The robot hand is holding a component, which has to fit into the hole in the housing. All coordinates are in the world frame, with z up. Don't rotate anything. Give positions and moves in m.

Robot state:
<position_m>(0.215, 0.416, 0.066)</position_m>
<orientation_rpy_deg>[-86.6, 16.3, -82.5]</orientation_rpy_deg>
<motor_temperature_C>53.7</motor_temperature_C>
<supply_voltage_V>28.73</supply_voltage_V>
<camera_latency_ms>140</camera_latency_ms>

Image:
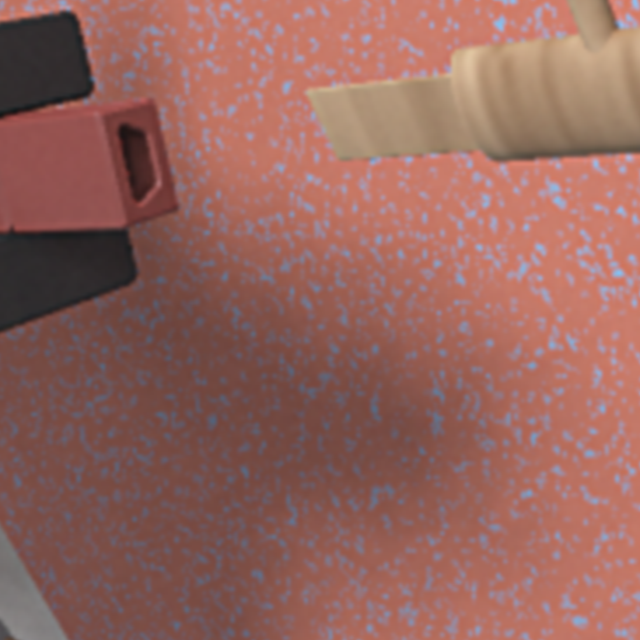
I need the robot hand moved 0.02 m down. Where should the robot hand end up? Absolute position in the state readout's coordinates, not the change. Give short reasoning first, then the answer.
Now at (0.215, 0.416, 0.066)
Move by (0.000, 0.000, -0.020)
x: 0.215 + 0.000 = 0.215
y: 0.416 + 0.000 = 0.416
z: 0.066 - 0.020 = 0.046
Answer: (0.215, 0.416, 0.046)
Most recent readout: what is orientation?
[-86.6, 16.3, -82.5]
